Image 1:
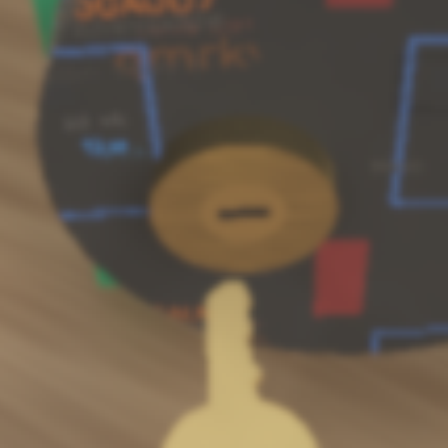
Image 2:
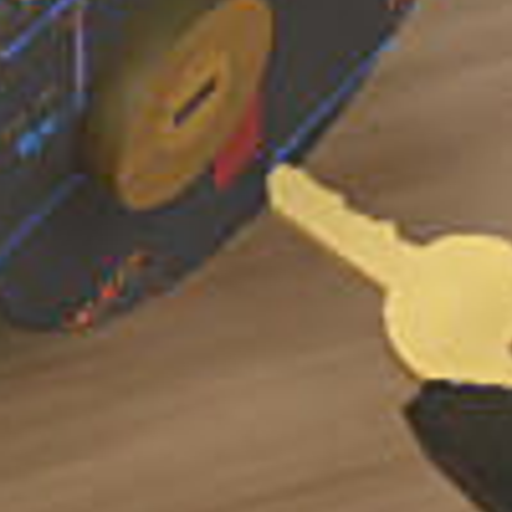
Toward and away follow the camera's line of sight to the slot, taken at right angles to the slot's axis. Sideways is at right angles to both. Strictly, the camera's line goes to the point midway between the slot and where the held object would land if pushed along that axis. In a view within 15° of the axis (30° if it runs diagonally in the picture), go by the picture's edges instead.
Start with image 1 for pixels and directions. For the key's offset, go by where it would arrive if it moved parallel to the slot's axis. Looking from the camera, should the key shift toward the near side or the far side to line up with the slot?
Near side
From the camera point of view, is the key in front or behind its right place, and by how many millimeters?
Behind, 2 mm
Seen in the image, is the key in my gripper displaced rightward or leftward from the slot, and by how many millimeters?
Leftward, 2 mm
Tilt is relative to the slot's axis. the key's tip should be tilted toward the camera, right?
no
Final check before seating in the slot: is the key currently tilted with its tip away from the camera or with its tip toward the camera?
It is tilted with its tip 8° toward the camera.
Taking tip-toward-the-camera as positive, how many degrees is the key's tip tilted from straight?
8 degrees
